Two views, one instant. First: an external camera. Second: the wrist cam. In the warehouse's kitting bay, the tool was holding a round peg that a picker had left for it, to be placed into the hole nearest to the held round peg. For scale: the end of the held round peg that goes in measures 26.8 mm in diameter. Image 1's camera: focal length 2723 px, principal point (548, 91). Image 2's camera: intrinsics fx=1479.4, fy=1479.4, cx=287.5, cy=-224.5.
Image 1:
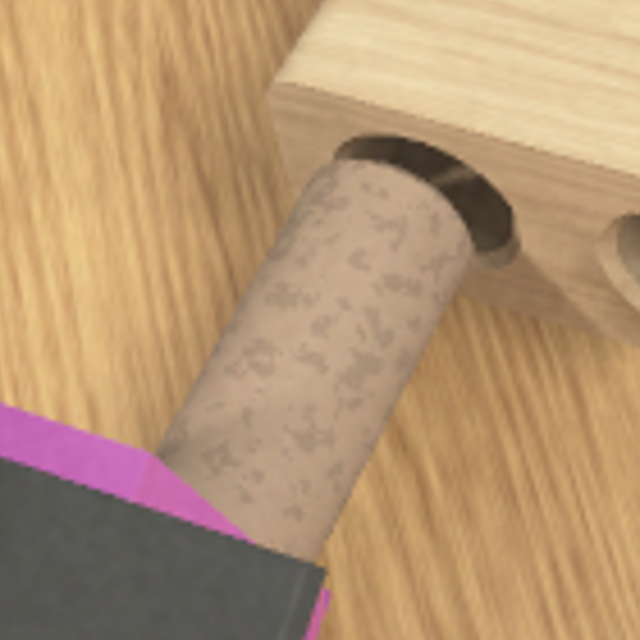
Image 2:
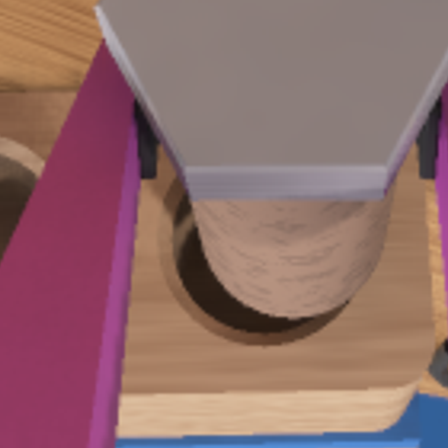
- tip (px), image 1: (395, 210)
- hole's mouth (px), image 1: (426, 204)
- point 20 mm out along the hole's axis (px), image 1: (368, 308)
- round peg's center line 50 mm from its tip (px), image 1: (247, 483)
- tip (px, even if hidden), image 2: (293, 223)
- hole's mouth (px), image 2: (264, 233)
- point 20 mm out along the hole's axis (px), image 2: (262, 198)
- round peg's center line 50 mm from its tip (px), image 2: (289, 118)
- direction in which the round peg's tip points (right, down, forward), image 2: [0.01, 0.50, 0.86]
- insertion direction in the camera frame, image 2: [0.00, 0.50, 0.87]
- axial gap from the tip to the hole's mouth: 1.8 mm
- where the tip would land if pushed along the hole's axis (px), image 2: (293, 226)
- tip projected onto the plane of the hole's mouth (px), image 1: (400, 200)
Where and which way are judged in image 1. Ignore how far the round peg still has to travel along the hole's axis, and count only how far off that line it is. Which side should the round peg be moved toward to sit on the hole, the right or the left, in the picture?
right
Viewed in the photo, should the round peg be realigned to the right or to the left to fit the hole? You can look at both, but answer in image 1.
Right
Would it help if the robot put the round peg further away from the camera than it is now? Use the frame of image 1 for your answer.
No
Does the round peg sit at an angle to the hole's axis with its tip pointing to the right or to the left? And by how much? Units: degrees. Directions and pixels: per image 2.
right, 0.7°
